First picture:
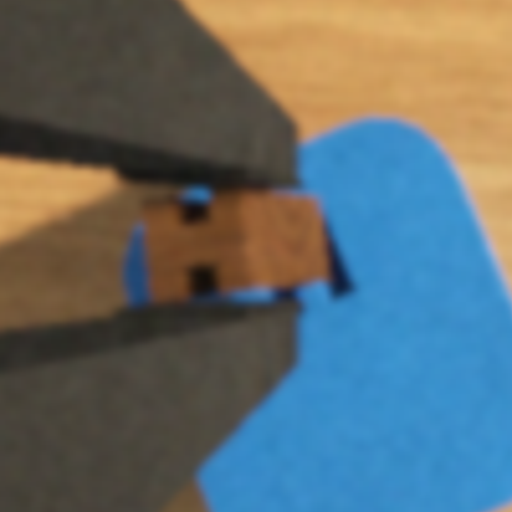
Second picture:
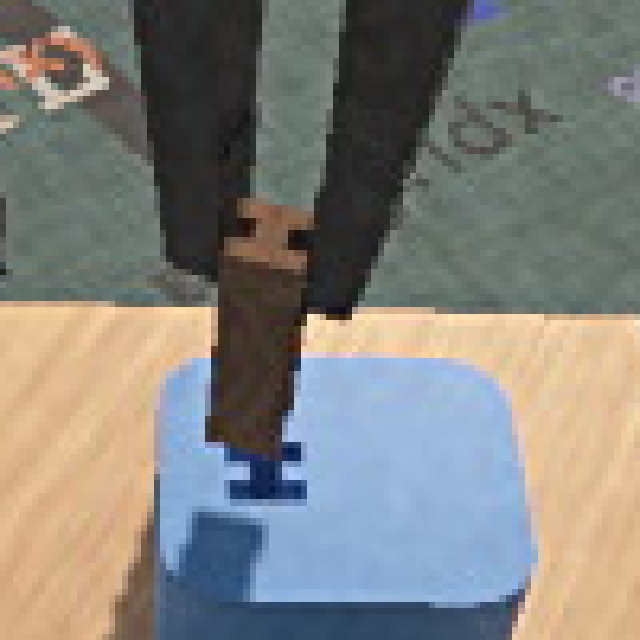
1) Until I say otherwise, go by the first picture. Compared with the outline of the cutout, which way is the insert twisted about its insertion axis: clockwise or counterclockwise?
It's twisted clockwise.

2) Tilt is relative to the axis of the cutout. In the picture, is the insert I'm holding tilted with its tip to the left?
No

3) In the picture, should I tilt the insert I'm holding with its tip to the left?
Yes

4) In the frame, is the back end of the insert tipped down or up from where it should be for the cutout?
down

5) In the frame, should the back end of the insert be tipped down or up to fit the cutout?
up

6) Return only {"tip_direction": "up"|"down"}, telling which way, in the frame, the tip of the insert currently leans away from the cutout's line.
{"tip_direction": "up"}

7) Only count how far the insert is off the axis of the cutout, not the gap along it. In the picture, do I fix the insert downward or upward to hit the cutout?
Fix it downward in the picture.

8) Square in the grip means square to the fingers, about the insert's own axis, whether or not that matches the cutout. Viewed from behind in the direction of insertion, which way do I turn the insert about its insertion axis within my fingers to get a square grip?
Clockwise
